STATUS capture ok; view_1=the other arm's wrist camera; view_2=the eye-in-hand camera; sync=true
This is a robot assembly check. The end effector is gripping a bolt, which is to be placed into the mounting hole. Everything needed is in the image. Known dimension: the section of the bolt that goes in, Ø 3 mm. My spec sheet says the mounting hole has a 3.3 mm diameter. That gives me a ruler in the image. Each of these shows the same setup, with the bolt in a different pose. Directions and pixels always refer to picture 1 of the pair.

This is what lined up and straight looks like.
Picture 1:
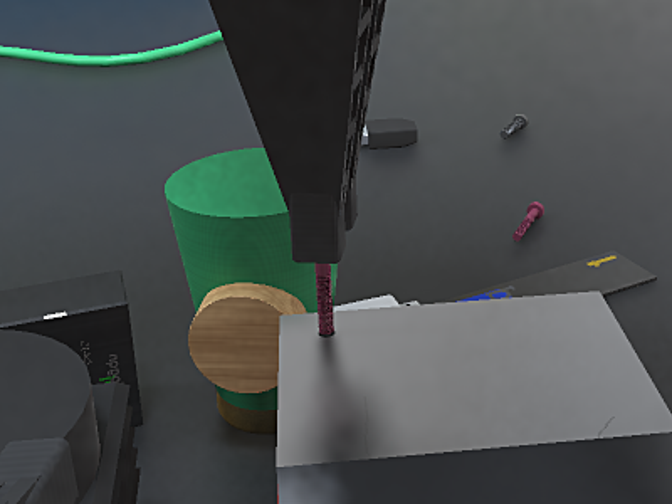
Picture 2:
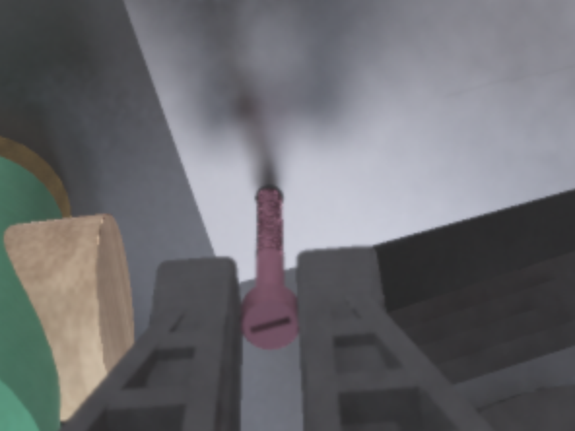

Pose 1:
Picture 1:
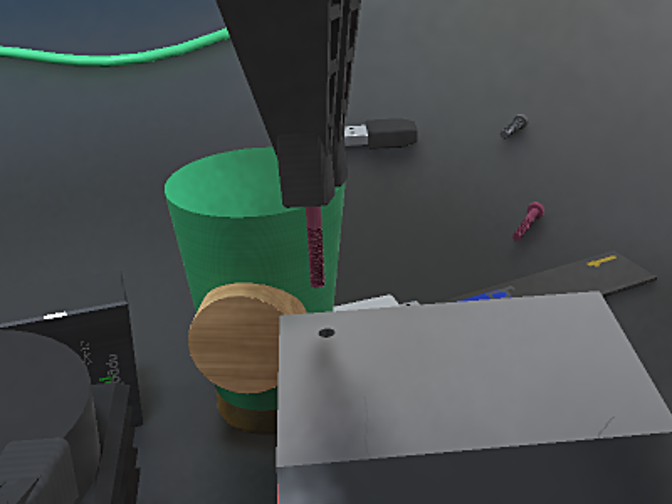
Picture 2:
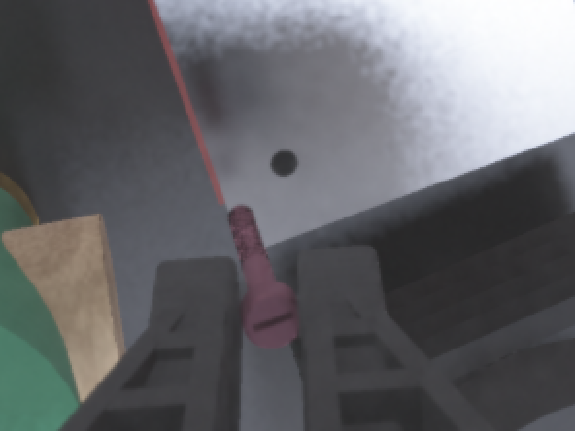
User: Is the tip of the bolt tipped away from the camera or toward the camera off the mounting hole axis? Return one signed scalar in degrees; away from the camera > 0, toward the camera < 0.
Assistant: 0

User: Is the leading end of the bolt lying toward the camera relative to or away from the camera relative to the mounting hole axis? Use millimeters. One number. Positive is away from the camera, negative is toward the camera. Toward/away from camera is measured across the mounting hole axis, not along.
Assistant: +7
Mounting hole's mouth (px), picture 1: [326, 332]
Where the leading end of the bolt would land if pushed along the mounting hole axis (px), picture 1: [319, 315]
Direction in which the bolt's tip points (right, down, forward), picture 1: [0.03, 0.95, 0.31]
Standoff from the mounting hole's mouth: 7 mm
